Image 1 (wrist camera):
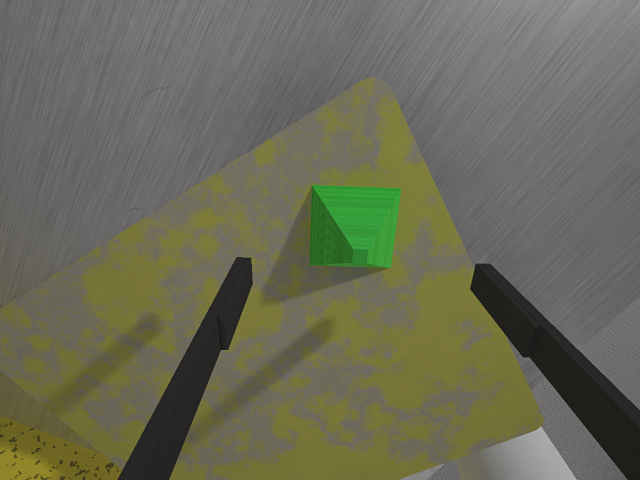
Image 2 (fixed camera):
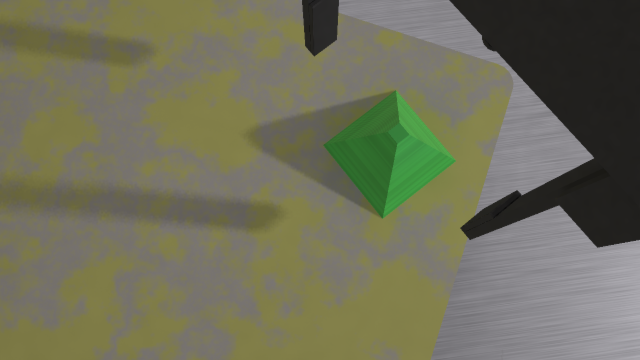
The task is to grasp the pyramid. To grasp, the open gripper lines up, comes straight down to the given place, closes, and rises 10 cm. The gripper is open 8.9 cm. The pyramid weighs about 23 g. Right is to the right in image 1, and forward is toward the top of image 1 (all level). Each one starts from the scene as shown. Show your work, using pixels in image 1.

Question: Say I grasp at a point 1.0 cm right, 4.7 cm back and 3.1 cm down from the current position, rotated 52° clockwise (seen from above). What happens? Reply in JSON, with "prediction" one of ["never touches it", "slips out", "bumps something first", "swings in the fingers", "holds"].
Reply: Open fingertips: (320, 264) and (412, 374)
Their height above the table: 1.3 cm
Way in: a finger hits the pyramid at (330, 262).
Answer: {"prediction": "bumps something first"}

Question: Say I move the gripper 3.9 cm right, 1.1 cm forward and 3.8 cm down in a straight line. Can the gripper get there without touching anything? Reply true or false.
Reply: Path of the gripper's tip: (362, 273) to (433, 217)
Height above the table: 4.3 cm to 0.6 cm
After 4.5 cm, a finger hits the pyramid at (327, 235).
Answer: false
